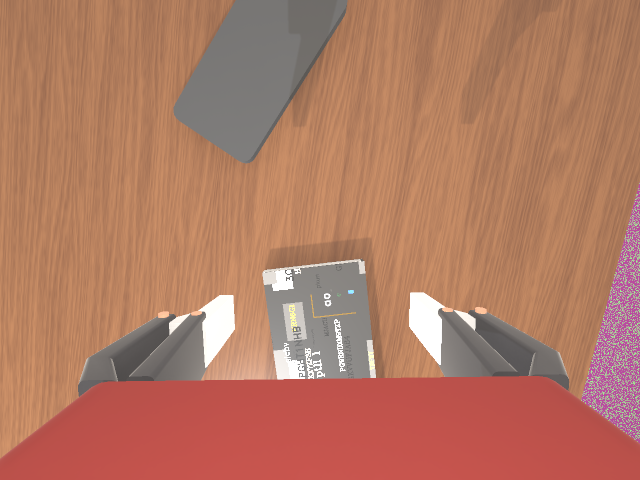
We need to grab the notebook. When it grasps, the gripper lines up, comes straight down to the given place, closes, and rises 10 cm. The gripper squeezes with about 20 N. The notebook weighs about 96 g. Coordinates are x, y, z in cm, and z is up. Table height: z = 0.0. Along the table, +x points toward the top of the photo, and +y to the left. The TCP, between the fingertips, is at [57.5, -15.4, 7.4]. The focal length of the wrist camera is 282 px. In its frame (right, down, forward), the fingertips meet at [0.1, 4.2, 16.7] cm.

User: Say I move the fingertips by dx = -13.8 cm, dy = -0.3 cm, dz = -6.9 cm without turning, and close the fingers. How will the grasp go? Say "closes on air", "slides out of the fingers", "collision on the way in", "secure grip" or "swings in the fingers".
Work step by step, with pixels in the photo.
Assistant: Open fingertips: [266, 433] and [383, 431]
Their height above the table: 0.5 cm
Way in: clear.
Between the pads: nothing. They close 0.8 cm to the side of it.
Answer: closes on air
